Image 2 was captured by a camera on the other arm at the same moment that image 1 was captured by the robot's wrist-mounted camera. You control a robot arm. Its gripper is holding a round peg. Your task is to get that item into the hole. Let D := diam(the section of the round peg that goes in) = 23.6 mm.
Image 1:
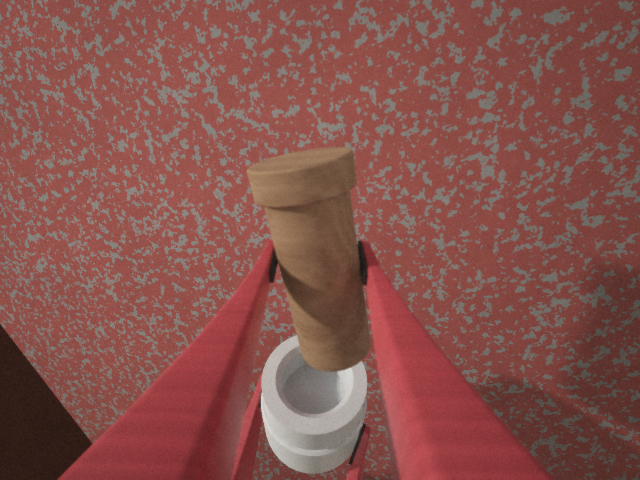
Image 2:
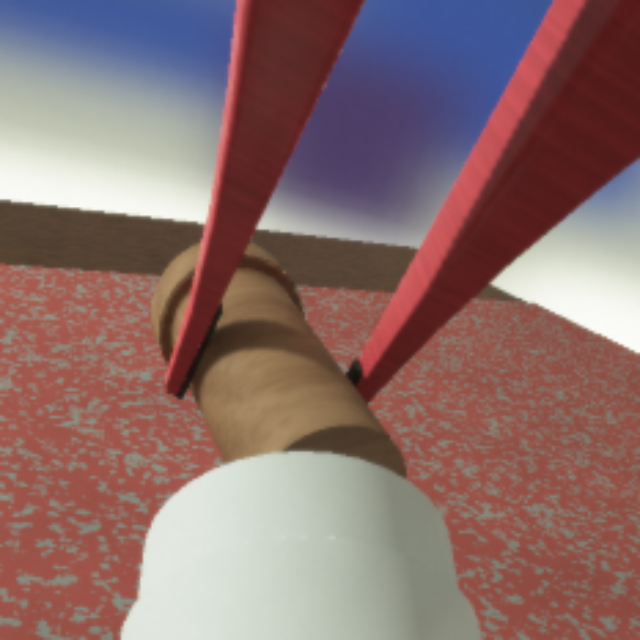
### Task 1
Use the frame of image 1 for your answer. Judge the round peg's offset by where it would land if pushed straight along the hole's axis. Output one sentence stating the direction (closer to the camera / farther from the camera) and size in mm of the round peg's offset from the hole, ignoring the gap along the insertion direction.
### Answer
The round peg is 2.4 mm farther from the camera.
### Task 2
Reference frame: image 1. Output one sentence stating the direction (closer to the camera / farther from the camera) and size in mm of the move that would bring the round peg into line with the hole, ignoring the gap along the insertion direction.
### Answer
Move it 2.4 mm closer to the camera.
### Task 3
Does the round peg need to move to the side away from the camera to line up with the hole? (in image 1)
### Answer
No
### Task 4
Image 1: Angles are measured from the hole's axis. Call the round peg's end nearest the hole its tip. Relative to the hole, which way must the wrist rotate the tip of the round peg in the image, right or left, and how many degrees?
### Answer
Left, 12 degrees
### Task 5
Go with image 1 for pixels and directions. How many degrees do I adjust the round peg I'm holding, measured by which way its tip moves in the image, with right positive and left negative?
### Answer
-12°
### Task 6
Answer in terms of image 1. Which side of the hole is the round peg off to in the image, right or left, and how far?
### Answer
Right, 6.7 mm
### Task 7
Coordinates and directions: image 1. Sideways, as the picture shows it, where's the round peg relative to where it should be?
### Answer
Too far right
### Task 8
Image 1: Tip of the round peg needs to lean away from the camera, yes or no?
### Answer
Yes
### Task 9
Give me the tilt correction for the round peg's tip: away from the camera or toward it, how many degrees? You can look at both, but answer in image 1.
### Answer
Away from the camera, 14°
